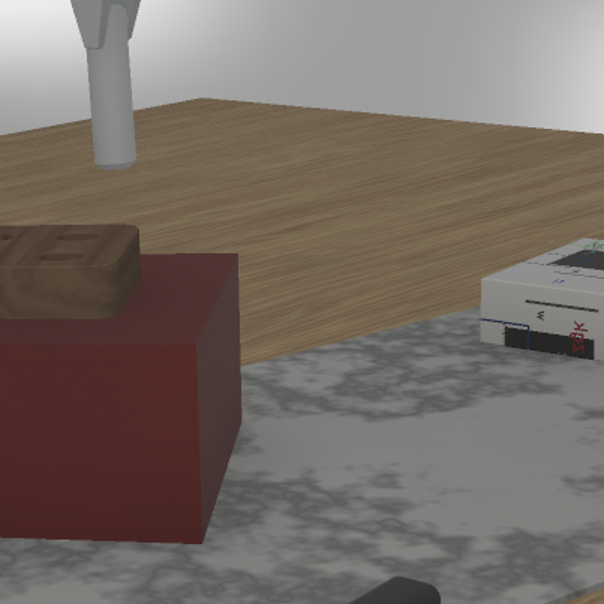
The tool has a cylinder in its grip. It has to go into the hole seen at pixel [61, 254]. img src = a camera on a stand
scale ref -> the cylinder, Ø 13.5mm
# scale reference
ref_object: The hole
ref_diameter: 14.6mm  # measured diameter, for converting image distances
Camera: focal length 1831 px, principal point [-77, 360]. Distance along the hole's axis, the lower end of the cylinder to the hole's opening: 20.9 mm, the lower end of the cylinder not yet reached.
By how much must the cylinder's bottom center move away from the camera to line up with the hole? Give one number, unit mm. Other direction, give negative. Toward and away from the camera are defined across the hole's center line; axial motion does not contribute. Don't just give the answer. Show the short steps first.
Bottom at [116, 167], hole at [61, 254]
Gap along the axis ≈ 20.9 mm
Pushed straight in, it lands at [118, 230]
Its miss has a component of 21.3 px farther from the camera
Scale that way ≈ 0.66 px/mm
Offset = 21.3 / 0.66 = 32.3 mm
=> -32.3
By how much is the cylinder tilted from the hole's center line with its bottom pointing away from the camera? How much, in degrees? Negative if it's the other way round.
-3
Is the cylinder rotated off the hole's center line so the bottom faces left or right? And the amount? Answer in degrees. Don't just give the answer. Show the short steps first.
Bottom at [116, 167]
30 mm back along its center line: [109, 74]
If it were straight, that would be at [112, 75]
The difference has a component of 2.9 px left
At about 3.13 px/mm, that's 2.9 / 3.13 = 0.9 mm
Its top leans asin(0.9 / 30) = 2° that way, so its bottom points right
=> 2° right
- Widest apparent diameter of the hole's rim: 47 px
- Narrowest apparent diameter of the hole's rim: 10 px
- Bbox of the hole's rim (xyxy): [37, 249, 84, 260]
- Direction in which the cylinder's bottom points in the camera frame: [0.10, 0.97, 0.22]
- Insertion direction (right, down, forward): [0.07, 0.96, 0.27]
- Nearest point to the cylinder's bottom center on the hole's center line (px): [57, 188]
